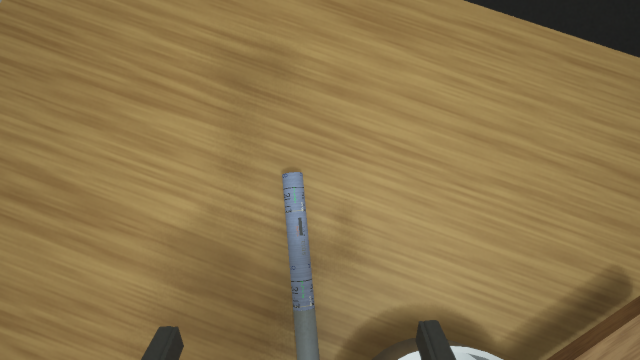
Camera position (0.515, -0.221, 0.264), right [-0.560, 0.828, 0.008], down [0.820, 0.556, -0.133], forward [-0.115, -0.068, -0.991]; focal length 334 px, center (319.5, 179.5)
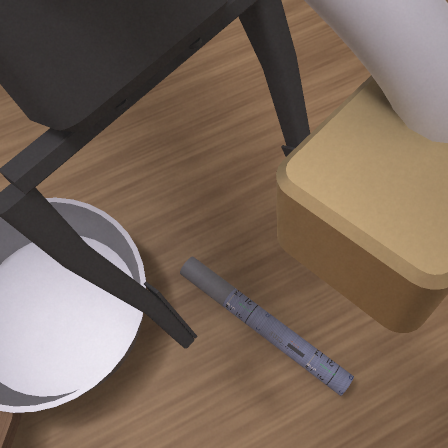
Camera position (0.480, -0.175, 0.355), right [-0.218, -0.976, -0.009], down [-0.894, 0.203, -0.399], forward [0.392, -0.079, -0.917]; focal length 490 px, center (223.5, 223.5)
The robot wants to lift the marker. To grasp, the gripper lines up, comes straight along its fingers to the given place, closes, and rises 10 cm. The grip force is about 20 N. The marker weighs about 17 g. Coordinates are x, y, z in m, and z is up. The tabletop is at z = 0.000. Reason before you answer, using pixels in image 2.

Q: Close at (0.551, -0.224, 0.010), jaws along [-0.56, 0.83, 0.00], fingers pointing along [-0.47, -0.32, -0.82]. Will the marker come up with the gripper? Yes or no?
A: Open fingertips: (232, 361) and (314, 270)
Their height above the table: 0.010 m
Way in: clear.
The fingers overlap it by 0.011 m from their tips.
Width at the pads: 0.015 m
Once gripped, the pads press on it about 5° from head-on.
Weight: about 17 g
Center of mass: (262, 322)
The pads can hold that.
Answer: Yes
